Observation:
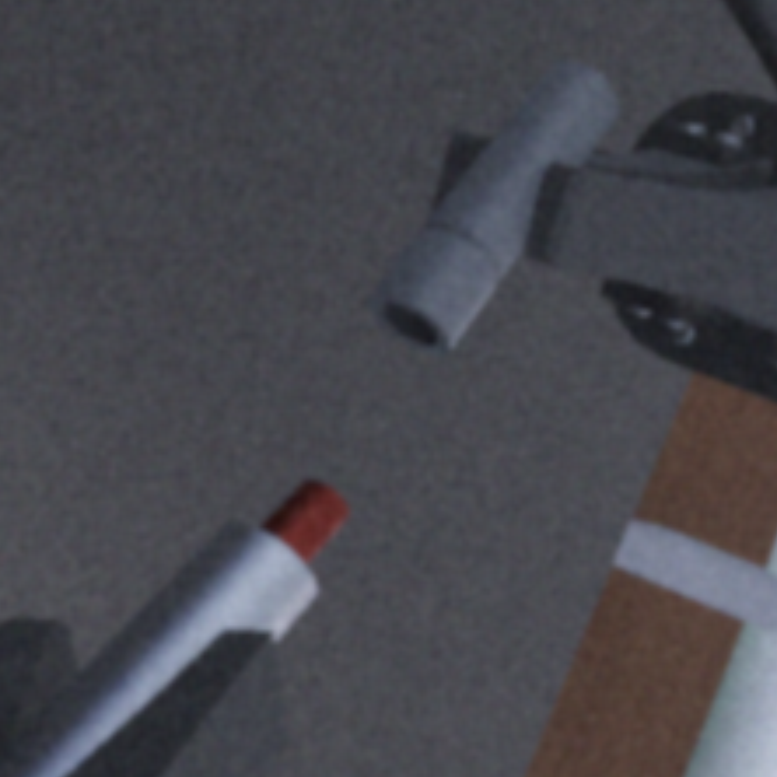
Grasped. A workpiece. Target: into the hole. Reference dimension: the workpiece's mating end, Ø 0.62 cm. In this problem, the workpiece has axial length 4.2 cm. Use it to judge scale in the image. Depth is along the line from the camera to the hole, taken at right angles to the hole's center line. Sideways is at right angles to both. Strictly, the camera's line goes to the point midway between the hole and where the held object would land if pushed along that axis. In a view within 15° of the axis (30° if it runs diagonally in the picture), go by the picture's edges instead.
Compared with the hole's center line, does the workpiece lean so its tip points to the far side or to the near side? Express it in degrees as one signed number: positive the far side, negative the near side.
12
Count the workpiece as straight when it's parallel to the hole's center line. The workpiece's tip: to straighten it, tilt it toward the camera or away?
Toward, by 12°.
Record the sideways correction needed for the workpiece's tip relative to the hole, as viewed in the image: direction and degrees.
Left, 6°
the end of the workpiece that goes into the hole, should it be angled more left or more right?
left
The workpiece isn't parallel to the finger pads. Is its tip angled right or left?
right
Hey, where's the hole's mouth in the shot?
[408, 324]
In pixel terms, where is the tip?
[325, 499]
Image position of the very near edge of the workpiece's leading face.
[334, 488]
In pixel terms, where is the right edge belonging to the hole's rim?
[434, 341]
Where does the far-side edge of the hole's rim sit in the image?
[401, 334]
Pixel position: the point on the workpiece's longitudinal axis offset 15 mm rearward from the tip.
[226, 607]
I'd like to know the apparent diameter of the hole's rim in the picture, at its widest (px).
63 px
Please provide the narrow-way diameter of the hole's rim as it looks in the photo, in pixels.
25 px
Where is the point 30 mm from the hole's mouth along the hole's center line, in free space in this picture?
[239, 548]
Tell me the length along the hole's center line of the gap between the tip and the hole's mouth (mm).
21 mm
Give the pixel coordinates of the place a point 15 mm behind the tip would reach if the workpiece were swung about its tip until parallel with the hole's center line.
[235, 623]
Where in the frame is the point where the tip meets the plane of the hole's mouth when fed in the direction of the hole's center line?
[432, 351]
